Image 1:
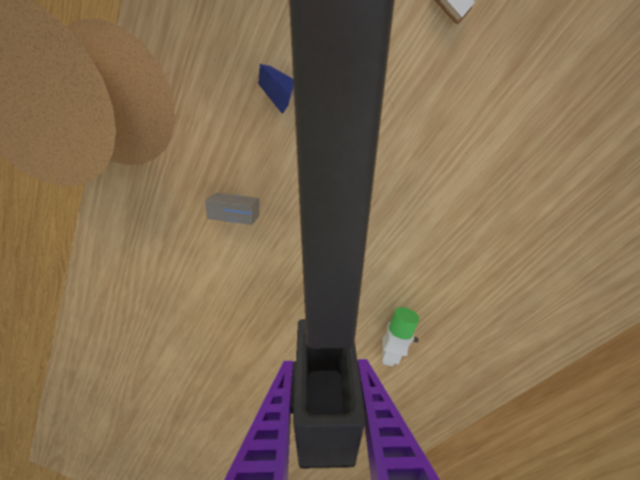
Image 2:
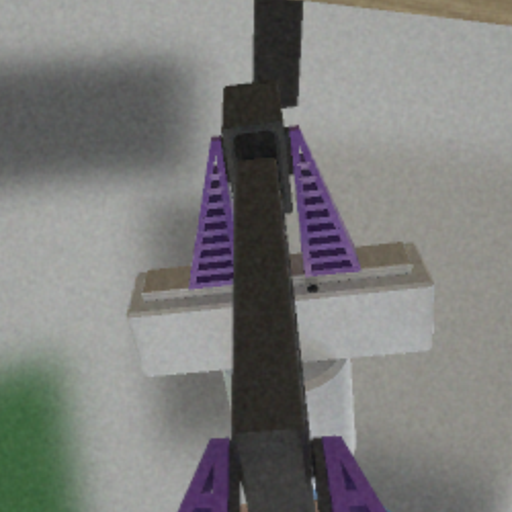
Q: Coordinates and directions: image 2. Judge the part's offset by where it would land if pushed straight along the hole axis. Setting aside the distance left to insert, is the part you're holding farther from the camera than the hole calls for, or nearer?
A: Nearer
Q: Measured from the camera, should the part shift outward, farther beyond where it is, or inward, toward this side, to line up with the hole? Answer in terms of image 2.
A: Outward
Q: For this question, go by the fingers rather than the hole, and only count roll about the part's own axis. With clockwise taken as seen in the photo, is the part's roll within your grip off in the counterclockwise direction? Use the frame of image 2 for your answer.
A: Yes
